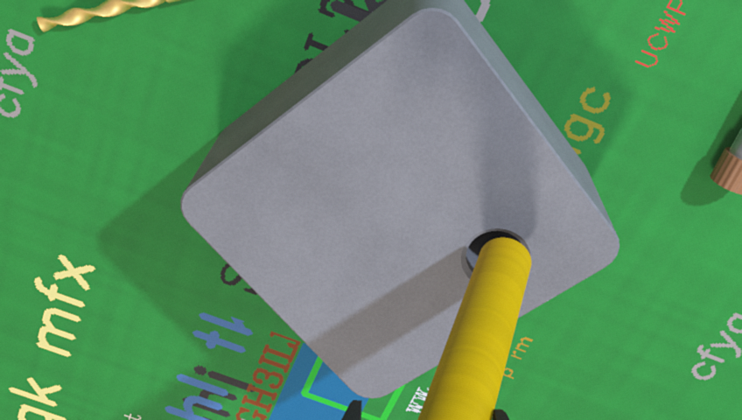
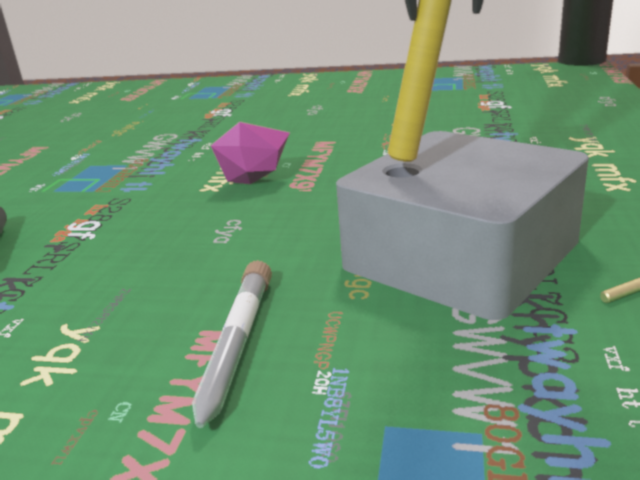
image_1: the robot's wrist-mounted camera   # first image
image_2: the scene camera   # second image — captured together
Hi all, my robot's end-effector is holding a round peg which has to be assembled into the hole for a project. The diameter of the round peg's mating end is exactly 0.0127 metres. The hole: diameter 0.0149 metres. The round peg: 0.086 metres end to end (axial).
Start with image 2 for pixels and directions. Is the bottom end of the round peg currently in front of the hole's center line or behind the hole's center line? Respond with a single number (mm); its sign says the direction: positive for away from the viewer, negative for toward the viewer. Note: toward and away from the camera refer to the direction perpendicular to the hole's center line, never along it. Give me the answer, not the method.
-5
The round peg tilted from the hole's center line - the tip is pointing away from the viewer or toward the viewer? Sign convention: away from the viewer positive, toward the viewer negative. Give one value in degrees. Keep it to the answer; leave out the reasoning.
-6
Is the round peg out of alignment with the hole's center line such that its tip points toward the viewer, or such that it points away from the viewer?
Toward
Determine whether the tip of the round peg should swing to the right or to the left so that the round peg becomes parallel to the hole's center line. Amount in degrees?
13° right
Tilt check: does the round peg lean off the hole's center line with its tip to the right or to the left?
Left
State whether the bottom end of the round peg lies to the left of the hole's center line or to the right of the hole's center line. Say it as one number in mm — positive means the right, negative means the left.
0
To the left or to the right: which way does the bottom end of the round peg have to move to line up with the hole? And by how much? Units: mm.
0 mm
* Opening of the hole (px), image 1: (495, 258)
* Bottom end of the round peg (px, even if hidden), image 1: (506, 257)
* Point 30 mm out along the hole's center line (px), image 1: (506, 326)
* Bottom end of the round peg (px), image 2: (401, 158)
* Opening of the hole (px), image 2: (402, 170)
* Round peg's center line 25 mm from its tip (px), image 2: (413, 100)
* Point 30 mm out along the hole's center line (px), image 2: (400, 102)
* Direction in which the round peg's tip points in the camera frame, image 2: [-0.15, 0.91, 0.38]
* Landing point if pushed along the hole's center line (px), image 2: (401, 174)
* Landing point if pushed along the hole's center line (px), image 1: (503, 243)
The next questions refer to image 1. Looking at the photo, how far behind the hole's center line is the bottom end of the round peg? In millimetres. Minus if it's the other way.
-4
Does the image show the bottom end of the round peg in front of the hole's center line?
Yes
